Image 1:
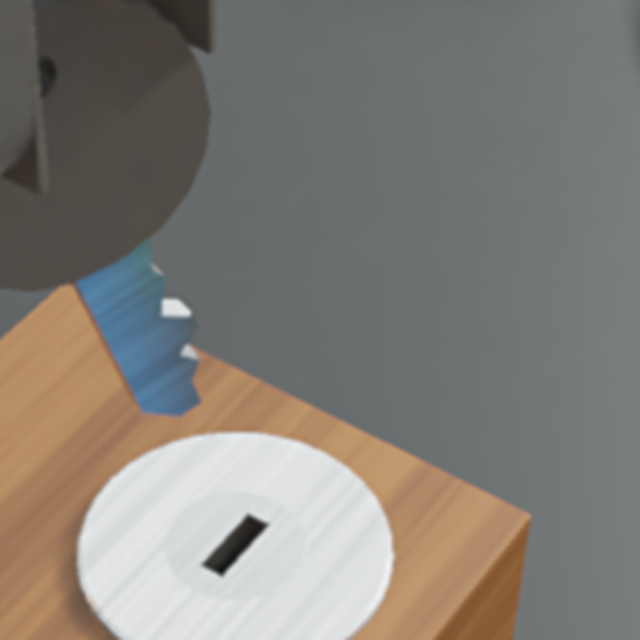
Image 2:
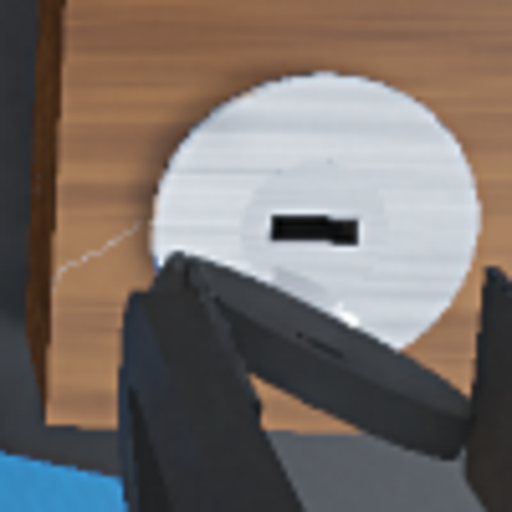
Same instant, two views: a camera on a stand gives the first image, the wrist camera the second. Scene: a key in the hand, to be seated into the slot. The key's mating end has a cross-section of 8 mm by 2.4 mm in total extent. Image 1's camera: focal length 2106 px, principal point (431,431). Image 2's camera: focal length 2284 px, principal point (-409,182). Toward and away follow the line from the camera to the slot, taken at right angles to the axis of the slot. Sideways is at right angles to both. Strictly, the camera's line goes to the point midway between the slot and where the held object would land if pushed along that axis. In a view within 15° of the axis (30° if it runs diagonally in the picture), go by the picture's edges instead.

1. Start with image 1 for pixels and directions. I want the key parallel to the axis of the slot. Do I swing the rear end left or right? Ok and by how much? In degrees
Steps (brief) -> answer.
Tip at (184,402)
30 mm back along its center line: (68,161)
If it were straight, that would be at (176,139)
The difference has a component of 108.5 px left
At about 12.78 px/mm, that's 108.5 / 12.78 = 8.5 mm
Its rear end leans asin(8.5 / 30) = 16° that way, so its tip points right
=> right, 16°

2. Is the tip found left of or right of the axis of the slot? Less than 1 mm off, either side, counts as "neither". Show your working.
Tip at (184,402), slot at (235,545)
Gap along the axis ≈ 23.7 mm
Pushed straight in, it lands at (190,570)
Its miss has a component of 45.8 px left
Scale that way ≈ 10.23 px/mm
Offset = 45.8 / 10.23 = 4.5 mm
=> left

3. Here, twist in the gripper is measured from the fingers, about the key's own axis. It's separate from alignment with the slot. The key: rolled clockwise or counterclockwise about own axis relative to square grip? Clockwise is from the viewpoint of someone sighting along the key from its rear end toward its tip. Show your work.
Across its tip, its midline runs from (173,409) to (195,394)
Square in the fingers, that would run from (177,412) to (191,392)
So it's rolled about 25° clockwise
=> clockwise

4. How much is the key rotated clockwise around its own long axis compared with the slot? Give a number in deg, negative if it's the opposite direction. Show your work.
Across its tip, its midline runs from (173,409) to (195,394)
Matched to the slot, that would run from (177,411) to (192,392)
So it's rolled about 24° clockwise
=> 24

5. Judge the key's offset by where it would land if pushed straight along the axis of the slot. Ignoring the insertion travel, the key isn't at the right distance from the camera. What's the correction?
Move it farther from the camera.

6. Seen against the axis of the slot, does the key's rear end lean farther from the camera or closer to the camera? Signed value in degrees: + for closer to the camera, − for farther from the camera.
2

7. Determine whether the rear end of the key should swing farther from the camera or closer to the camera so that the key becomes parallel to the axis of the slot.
farther
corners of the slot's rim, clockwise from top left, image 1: (247,512), (271,524), (222,578), (198,565)
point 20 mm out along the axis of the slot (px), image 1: (234,405)
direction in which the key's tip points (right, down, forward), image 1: [0.22, 0.62, 0.75]
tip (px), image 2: (310,294)
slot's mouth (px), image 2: (314,230)
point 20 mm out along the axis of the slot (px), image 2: (359,300)
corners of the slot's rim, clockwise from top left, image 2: (270,215), (359,216), (357,244), (268,243)
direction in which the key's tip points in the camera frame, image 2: [0.30, -0.08, 0.95]
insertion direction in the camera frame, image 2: [0.10, -0.29, 0.95]
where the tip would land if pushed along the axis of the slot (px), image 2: (261,211)

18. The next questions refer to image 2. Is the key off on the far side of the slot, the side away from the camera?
No
